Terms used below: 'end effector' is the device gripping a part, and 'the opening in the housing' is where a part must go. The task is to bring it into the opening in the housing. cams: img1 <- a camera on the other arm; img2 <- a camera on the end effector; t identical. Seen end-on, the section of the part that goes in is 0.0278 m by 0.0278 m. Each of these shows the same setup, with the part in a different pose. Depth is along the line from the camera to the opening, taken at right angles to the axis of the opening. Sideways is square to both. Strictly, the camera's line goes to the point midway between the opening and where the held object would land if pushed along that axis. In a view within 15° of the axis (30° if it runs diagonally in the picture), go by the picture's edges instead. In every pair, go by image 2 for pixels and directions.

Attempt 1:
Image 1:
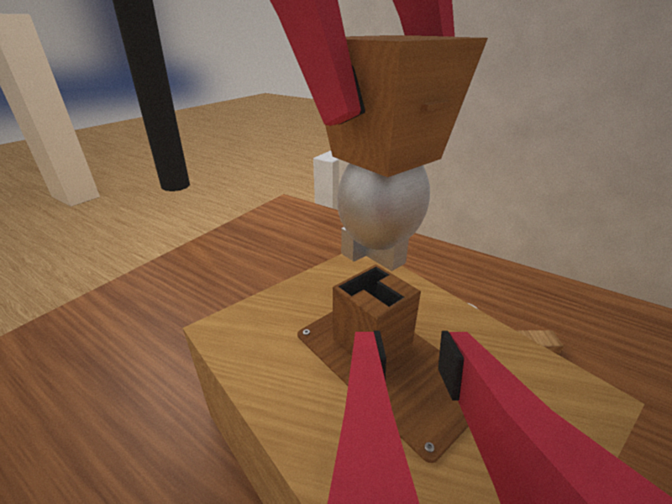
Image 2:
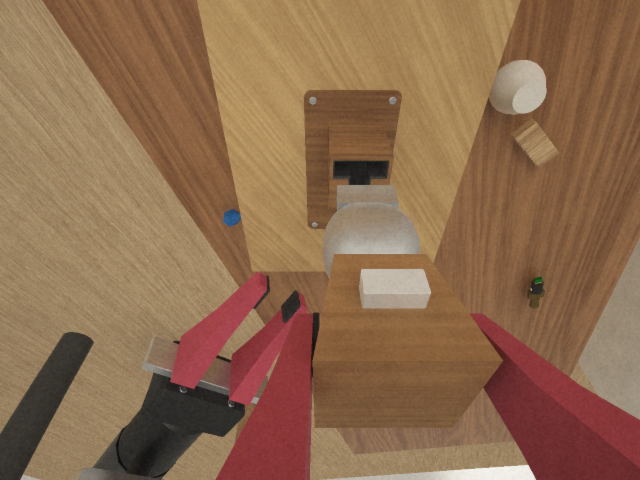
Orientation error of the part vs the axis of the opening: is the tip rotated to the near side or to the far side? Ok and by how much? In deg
0°
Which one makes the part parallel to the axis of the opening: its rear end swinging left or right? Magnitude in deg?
0°
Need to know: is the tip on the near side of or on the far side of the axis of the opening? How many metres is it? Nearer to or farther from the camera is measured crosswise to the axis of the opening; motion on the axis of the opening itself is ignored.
0.0000 m
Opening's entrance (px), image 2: [359, 184]

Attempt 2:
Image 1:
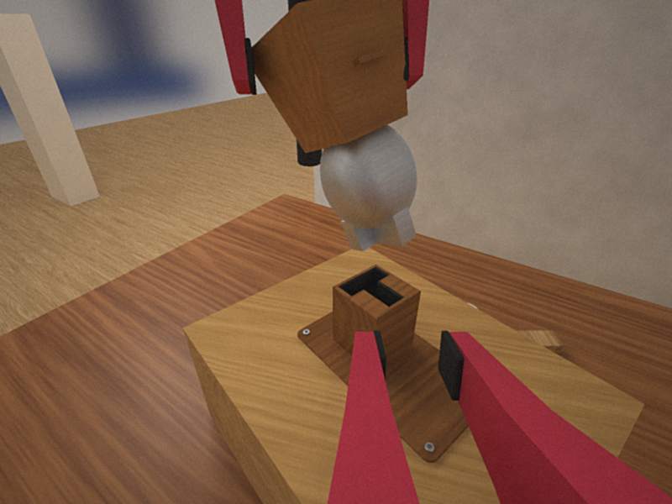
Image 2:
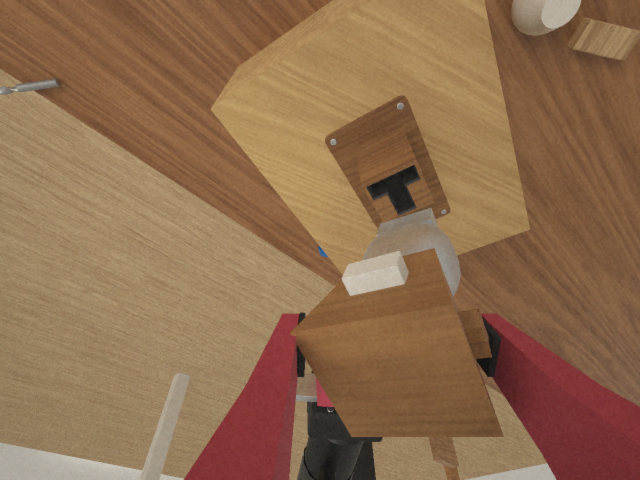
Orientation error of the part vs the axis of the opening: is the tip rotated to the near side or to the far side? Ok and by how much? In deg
20° to the far side
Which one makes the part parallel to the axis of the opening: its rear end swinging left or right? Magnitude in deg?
11° right
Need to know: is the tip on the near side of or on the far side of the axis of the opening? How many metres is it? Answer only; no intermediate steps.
0.0056 m to the far side
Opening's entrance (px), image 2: [398, 194]

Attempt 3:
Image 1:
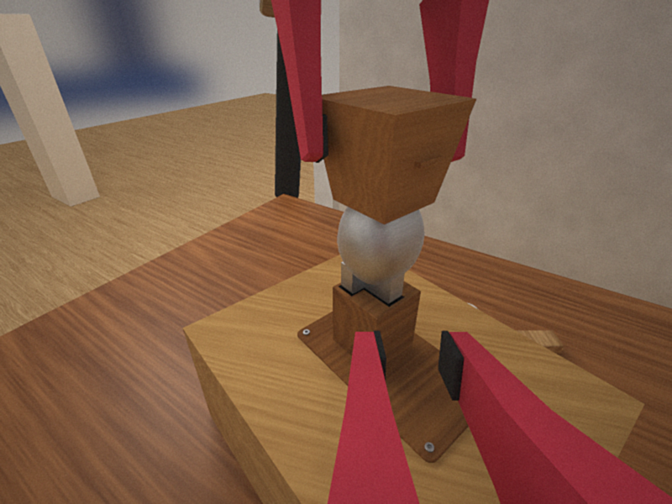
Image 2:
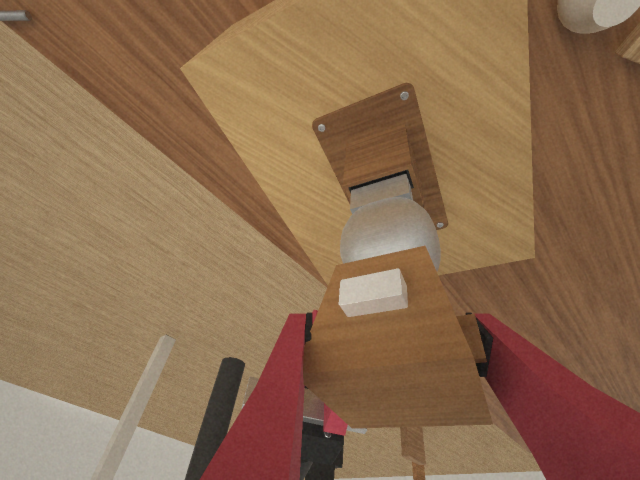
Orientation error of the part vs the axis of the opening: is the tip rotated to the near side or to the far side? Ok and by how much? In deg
0°
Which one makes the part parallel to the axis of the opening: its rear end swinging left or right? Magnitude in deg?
0°
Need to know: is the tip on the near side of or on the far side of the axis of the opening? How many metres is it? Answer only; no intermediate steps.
0.0000 m
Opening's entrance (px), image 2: [386, 201]

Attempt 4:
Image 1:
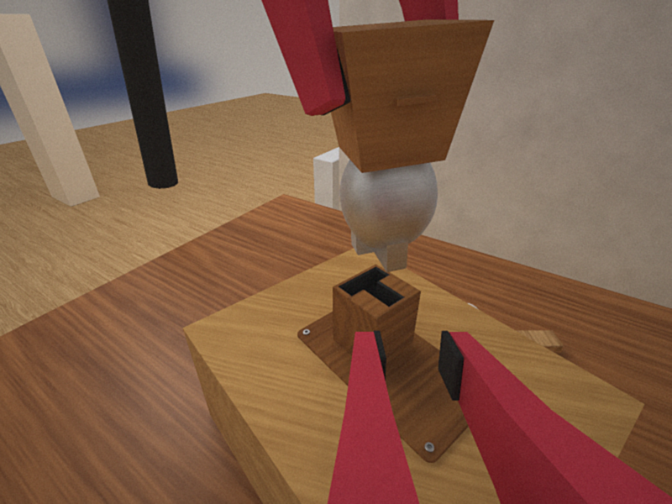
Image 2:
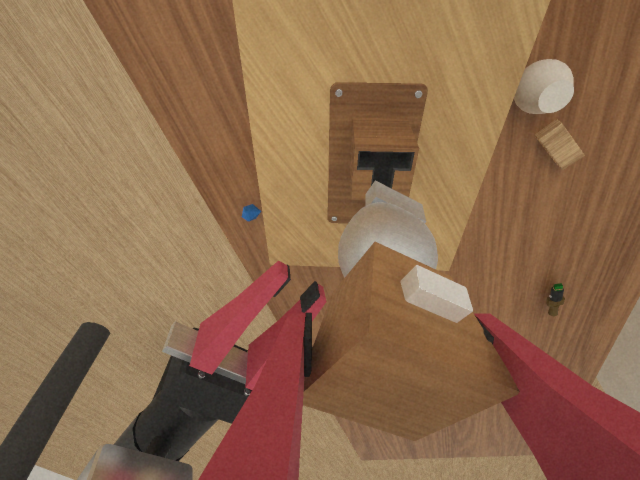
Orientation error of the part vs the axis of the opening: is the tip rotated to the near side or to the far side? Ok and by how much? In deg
2° to the far side
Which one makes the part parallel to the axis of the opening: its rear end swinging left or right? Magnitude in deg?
3° right
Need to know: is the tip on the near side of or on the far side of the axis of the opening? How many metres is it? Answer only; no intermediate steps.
0.0054 m to the far side
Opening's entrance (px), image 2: [383, 176]
